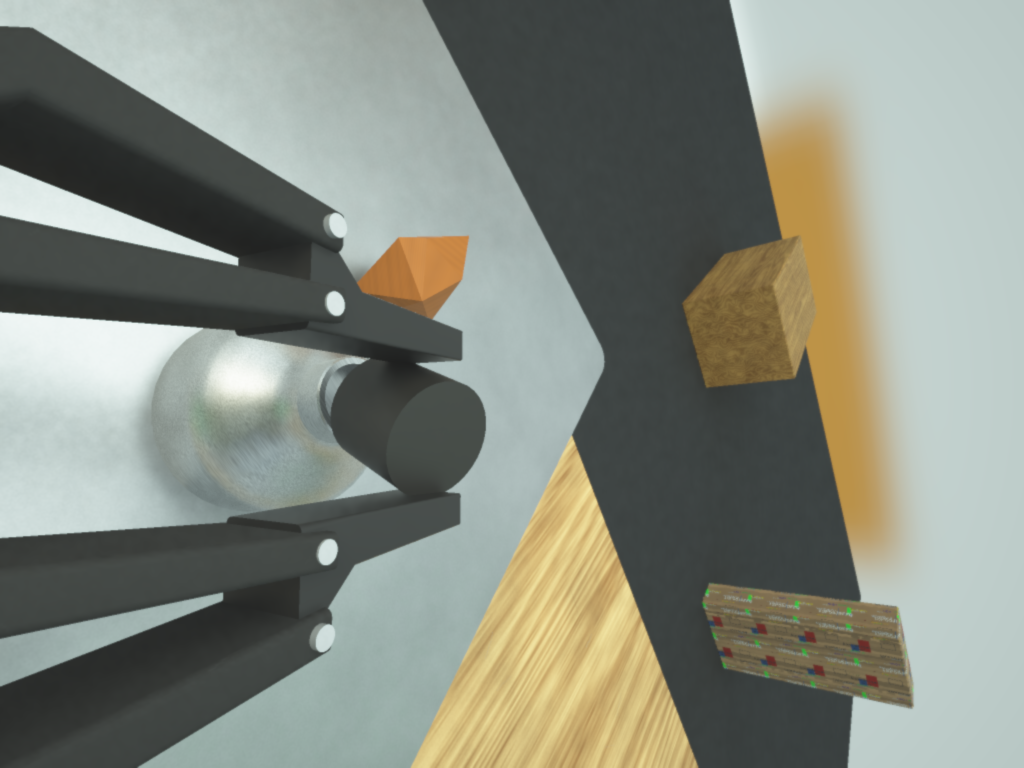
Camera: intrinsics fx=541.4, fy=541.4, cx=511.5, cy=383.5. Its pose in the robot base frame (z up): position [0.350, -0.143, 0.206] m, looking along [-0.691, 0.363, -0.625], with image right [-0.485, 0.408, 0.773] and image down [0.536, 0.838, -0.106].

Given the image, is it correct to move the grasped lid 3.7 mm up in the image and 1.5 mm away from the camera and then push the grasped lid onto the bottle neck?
No. Tilt the grasped lid's back end 21.1° up in the image and 7.1° away from the camera, pivoting on its leading end. Then make that move, and push it straight on.

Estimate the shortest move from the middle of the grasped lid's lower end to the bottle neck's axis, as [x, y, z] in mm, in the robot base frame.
[-3.0, -2.6, 0.0]

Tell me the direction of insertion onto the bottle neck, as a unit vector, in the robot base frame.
[0.00, 0.00, -1.00]

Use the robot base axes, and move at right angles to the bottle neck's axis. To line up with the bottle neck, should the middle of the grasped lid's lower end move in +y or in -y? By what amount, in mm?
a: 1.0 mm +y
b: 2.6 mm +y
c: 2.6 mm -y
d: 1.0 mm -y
c

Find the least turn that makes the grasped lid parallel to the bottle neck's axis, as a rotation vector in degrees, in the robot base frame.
[16, -16, 0]
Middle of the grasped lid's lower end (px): x=380, y=407
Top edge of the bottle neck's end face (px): x=351, y=357
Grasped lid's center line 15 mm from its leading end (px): x=409, y=423
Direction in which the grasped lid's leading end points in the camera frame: [-0.69, -0.27, 0.67]
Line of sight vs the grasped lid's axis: 36.8°
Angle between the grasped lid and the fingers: 74.8°
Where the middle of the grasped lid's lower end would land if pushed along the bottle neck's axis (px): x=354, y=410
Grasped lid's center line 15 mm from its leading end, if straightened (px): x=414, y=403
